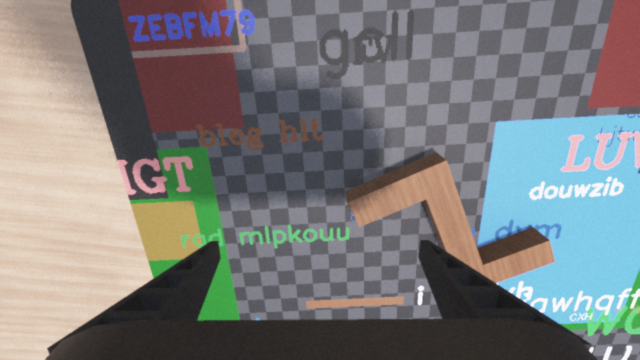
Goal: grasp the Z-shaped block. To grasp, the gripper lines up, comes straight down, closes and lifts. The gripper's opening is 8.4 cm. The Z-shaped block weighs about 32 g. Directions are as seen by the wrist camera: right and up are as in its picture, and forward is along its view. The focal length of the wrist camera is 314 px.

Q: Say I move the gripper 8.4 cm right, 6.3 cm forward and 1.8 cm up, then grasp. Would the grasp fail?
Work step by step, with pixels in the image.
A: Open fingertips: (387, 198) and (522, 197)
Their height above the table: 0.6 cm
Way in: a finger hits the Z-shaped block at (391, 199).
Answer: Yes.

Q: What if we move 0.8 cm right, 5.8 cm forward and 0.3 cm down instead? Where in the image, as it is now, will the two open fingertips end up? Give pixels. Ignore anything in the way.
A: (263, 234) and (402, 233)

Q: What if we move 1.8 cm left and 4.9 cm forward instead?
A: (215, 230) and (361, 230)
